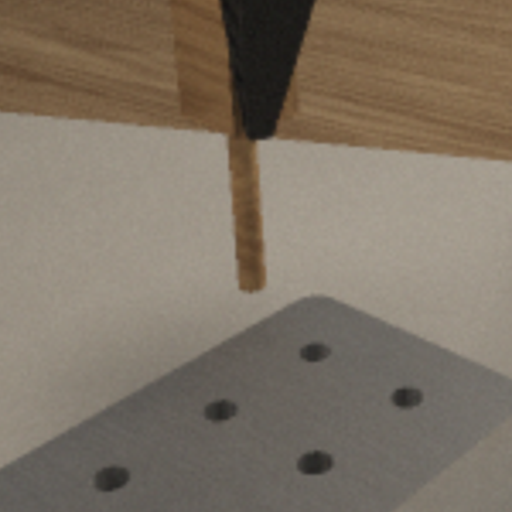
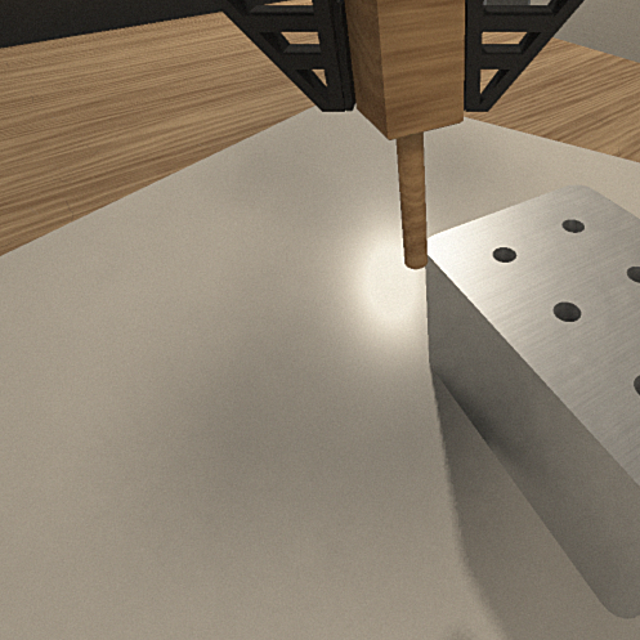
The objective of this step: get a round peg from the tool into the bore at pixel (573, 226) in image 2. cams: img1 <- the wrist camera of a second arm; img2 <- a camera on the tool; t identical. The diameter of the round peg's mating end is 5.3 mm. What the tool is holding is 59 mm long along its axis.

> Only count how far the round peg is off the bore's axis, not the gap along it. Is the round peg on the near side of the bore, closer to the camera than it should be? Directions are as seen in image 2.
Yes
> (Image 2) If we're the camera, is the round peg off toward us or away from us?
toward us
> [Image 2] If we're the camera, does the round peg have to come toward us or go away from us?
away from us
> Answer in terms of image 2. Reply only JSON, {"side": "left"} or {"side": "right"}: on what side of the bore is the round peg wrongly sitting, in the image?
{"side": "left"}
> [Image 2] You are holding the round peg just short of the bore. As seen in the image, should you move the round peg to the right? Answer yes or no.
Yes
